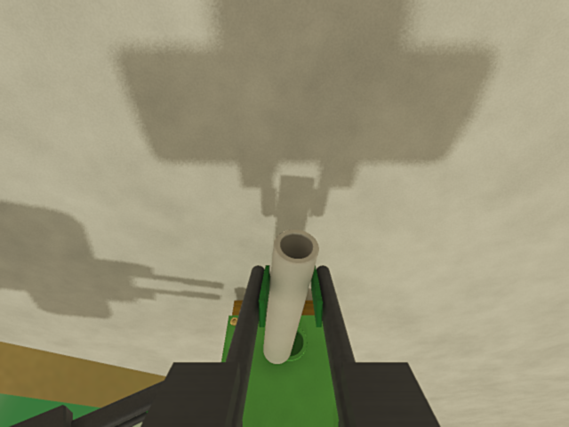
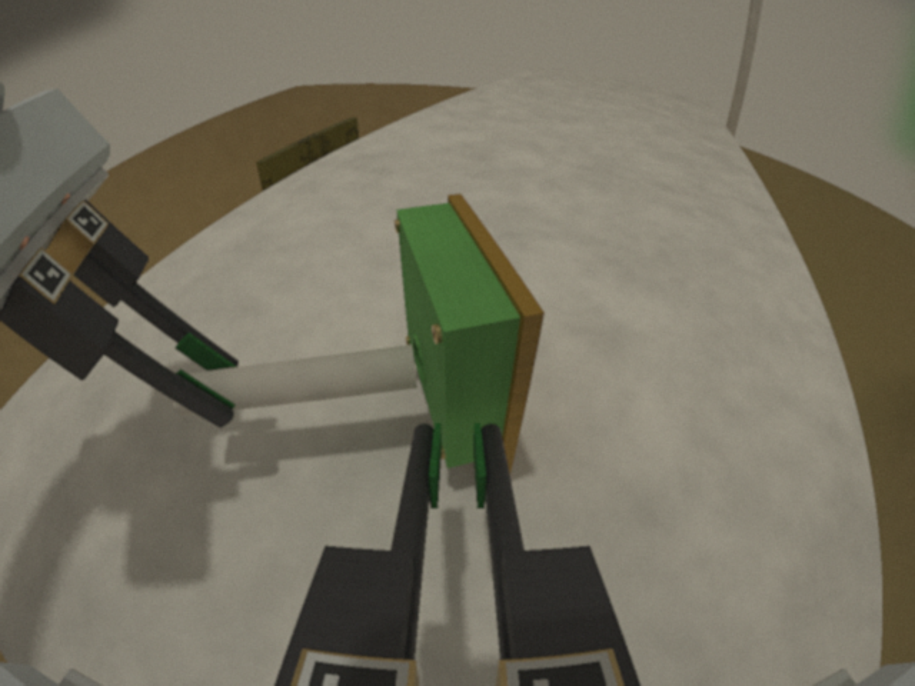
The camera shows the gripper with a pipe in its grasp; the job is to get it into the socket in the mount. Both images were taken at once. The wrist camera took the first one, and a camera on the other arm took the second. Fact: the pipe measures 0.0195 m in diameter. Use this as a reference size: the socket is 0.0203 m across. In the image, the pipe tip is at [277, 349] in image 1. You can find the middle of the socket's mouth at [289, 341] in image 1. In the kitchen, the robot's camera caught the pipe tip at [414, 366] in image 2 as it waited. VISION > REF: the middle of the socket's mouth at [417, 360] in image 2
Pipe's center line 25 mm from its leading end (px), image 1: [280, 334]
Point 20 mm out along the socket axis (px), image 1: [289, 329]
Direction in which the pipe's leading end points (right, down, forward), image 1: [-0.10, 0.72, 0.69]
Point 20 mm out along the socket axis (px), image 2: [375, 369]
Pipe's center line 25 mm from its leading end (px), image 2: [358, 373]
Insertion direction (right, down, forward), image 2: [0.96, -0.19, 0.20]
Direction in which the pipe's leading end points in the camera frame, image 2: [0.98, -0.13, 0.13]
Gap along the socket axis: 3 mm
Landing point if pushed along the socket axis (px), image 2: [421, 365]
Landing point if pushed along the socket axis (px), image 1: [277, 350]
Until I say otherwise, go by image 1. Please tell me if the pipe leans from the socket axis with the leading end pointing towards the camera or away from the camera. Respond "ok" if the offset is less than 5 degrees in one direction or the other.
ok
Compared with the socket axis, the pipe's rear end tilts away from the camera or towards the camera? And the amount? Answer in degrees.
0.0 degrees
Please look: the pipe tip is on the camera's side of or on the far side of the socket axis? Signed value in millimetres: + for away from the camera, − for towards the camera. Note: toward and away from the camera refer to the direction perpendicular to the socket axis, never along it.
-6
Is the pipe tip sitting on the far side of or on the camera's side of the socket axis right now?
Camera's side
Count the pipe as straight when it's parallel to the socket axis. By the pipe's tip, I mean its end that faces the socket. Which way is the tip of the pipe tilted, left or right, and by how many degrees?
Left, 5.7 degrees
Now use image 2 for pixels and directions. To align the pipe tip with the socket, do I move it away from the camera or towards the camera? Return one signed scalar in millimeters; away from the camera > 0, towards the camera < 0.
+11
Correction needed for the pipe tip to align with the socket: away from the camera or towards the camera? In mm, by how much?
11 mm away
